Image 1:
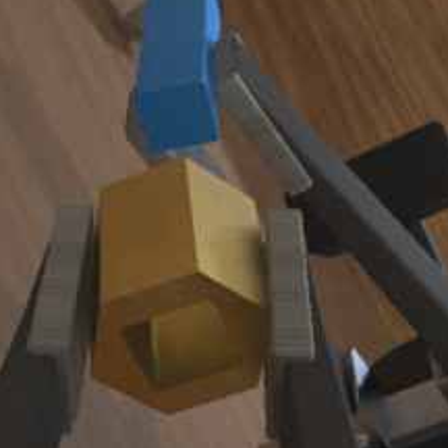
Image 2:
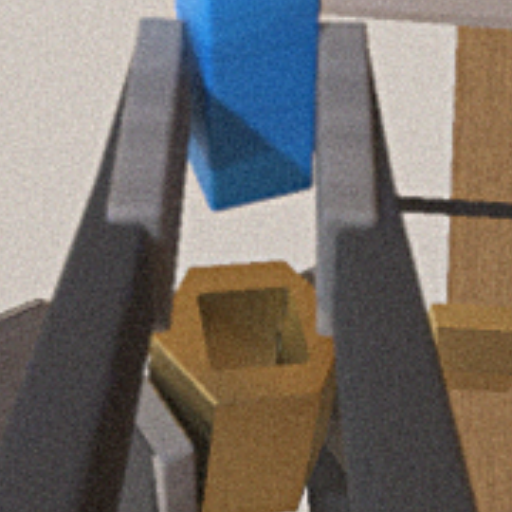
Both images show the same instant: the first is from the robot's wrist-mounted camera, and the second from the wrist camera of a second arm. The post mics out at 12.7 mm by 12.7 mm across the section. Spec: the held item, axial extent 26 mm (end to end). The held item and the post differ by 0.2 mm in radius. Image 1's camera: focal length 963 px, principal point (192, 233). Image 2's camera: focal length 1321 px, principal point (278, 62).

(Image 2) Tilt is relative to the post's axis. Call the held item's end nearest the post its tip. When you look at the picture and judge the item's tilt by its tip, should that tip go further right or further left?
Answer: The tip should go further left.

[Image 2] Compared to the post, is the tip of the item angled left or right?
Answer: Right.

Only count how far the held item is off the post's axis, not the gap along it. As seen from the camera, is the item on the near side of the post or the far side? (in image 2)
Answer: near

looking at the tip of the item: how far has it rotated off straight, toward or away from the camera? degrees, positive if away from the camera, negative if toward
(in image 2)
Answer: +2°
